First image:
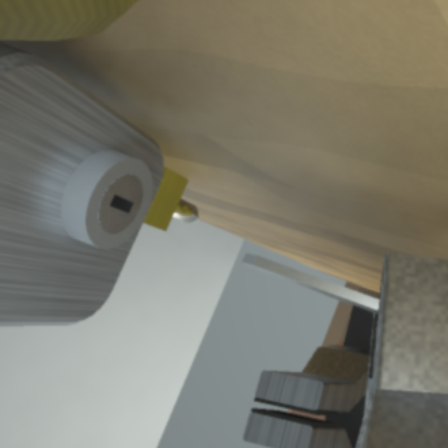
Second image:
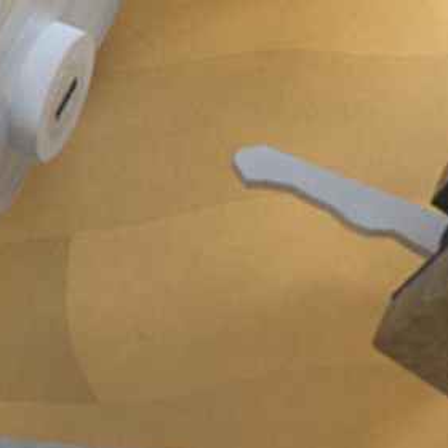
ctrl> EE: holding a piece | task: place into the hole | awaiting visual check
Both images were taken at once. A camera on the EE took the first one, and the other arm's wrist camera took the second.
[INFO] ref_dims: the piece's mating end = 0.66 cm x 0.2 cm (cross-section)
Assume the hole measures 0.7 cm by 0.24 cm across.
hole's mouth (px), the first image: (122, 204)
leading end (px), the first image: (245, 258)
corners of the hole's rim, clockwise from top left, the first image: (114, 194), (133, 202), (129, 213), (109, 205)
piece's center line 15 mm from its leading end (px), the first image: (316, 284)
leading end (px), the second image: (235, 159)
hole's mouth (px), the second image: (66, 98)
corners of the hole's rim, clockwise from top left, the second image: (76, 75), (76, 85), (55, 122), (55, 112)
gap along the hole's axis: 26.3 mm
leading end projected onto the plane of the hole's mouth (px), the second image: (65, 91)
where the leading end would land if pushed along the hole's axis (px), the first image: (118, 212)
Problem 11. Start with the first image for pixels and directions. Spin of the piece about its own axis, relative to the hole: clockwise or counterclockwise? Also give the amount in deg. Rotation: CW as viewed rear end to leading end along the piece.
clockwise, 7 deg
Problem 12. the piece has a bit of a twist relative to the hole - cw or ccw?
cw
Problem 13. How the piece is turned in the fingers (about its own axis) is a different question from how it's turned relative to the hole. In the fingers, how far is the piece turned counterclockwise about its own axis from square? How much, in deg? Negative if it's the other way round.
+10
